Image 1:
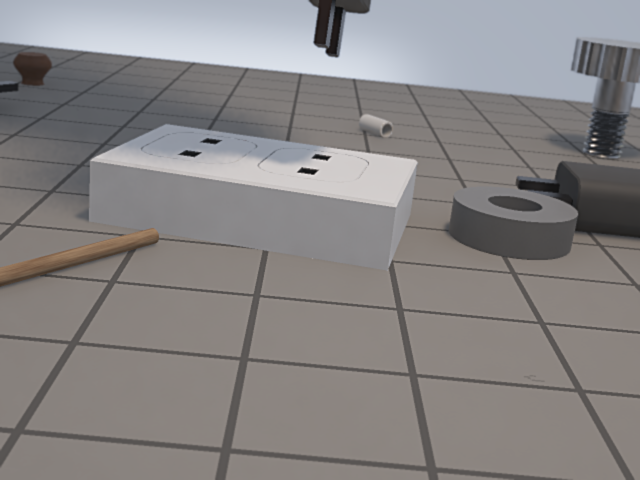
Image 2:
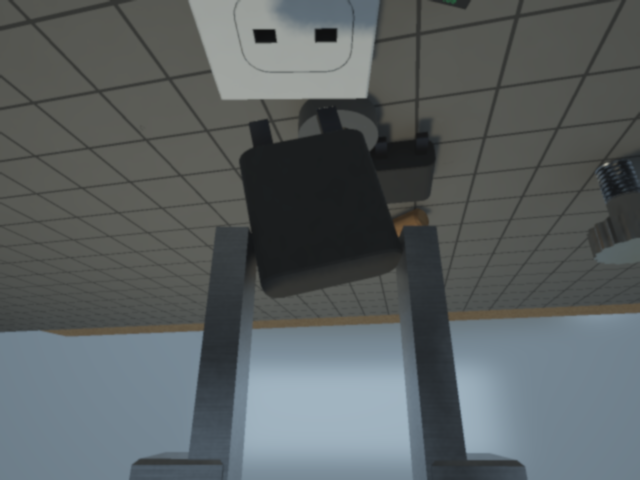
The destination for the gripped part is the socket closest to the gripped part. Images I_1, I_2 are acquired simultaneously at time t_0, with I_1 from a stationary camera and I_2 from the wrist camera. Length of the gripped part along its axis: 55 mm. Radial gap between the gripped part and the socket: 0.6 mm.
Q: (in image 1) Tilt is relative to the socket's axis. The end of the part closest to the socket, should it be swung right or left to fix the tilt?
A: It should be swung right.
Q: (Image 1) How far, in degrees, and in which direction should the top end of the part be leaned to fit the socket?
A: 3° to the left
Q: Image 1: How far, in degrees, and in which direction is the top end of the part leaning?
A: 3° to the right
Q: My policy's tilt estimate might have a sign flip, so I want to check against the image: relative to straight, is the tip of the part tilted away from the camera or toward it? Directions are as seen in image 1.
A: The tip is tilted toward the camera.
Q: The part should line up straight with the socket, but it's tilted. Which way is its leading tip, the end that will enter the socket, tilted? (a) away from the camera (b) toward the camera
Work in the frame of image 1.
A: b
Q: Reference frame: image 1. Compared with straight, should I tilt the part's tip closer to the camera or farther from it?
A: Farther from the camera.
